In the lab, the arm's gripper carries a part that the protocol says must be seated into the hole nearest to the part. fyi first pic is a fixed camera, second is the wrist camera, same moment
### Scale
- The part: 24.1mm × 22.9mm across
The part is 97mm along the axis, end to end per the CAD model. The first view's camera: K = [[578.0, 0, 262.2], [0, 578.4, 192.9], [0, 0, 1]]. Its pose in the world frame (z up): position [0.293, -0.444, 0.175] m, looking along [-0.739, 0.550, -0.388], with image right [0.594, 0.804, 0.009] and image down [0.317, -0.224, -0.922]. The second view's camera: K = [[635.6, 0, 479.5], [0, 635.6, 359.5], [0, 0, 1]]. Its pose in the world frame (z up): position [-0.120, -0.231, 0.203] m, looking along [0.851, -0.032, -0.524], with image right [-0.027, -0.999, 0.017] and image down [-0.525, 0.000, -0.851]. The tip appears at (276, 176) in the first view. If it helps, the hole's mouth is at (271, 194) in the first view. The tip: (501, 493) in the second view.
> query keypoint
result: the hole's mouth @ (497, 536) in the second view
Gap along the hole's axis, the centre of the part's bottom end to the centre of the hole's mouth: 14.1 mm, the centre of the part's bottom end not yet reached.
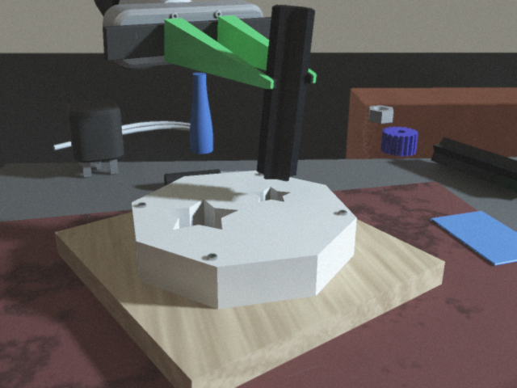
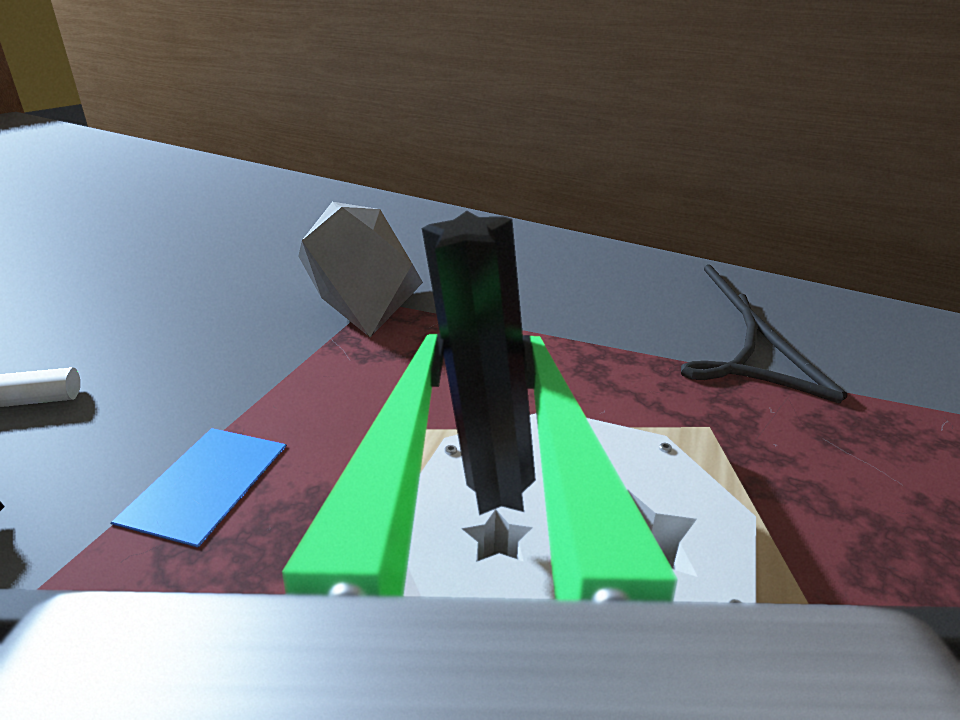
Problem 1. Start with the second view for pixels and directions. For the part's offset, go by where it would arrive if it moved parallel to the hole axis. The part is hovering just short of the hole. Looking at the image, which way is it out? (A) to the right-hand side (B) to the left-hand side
A
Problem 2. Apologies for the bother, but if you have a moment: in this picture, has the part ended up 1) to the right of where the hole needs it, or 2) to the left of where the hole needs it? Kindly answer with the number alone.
1
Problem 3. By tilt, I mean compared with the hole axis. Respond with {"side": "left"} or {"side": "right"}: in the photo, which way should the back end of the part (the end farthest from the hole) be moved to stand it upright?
{"side": "right"}
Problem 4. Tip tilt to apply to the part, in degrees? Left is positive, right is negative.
+7°
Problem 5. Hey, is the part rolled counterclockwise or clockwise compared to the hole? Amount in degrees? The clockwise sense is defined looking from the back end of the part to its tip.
clockwise, 3 degrees
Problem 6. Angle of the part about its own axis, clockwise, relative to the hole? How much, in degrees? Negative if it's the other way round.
3
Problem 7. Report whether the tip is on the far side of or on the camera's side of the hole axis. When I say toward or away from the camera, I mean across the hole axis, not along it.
far side
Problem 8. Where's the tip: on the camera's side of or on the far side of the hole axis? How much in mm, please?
far side, 6 mm
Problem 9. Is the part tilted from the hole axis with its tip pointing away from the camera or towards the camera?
away
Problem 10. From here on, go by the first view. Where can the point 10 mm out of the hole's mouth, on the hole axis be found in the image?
(271, 179)
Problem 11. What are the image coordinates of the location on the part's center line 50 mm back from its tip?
(285, 92)
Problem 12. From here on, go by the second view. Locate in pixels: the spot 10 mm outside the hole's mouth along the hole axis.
(498, 515)
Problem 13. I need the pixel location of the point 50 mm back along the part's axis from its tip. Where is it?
(485, 374)
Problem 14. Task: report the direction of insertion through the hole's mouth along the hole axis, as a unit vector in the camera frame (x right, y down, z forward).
[-0.02, 0.85, 0.52]
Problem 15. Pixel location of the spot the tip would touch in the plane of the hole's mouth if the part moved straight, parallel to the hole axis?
(500, 523)
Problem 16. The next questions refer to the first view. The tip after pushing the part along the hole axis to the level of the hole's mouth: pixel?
(275, 198)
